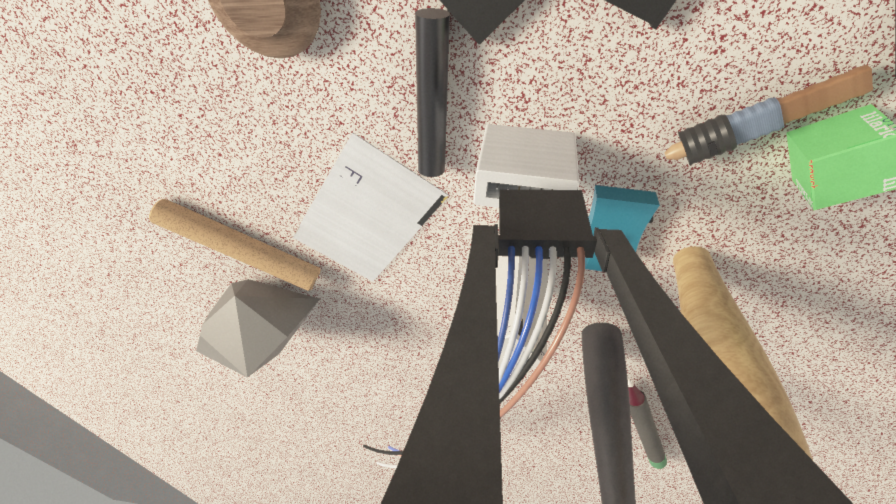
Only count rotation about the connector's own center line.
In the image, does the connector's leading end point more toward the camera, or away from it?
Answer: Away
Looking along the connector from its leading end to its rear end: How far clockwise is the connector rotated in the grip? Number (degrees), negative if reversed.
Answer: 2
